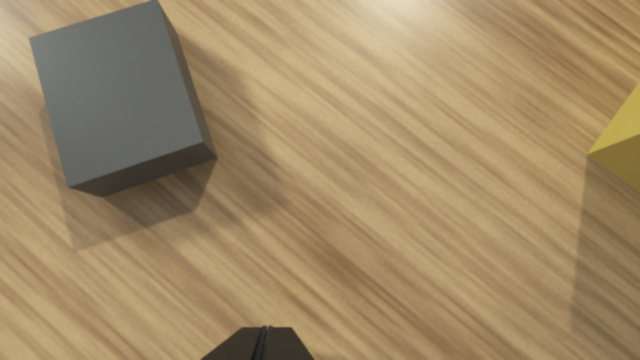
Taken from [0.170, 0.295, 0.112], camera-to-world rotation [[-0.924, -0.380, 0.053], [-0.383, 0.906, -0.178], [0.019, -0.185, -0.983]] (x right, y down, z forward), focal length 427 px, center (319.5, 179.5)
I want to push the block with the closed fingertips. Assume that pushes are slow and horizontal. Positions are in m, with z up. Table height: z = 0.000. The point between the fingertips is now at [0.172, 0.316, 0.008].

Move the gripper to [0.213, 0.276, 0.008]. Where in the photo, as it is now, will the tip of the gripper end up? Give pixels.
[183, 123]

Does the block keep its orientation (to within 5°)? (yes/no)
no

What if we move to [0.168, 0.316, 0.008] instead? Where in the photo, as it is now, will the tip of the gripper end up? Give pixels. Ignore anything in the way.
[285, 346]
